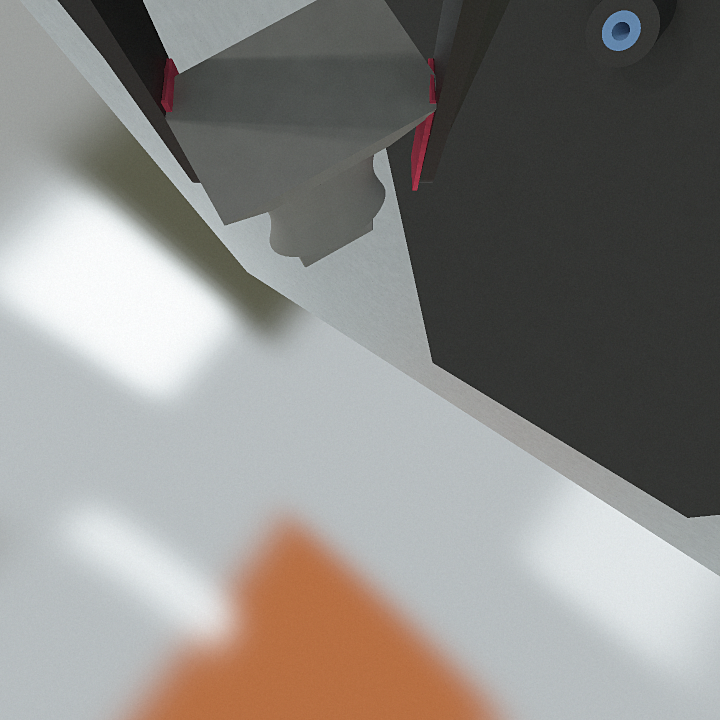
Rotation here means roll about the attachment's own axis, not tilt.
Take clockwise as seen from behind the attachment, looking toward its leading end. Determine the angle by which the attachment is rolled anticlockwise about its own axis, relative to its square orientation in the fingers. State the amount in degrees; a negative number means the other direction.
30

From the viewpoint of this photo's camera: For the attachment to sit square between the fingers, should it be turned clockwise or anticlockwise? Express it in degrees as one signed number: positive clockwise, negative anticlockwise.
30
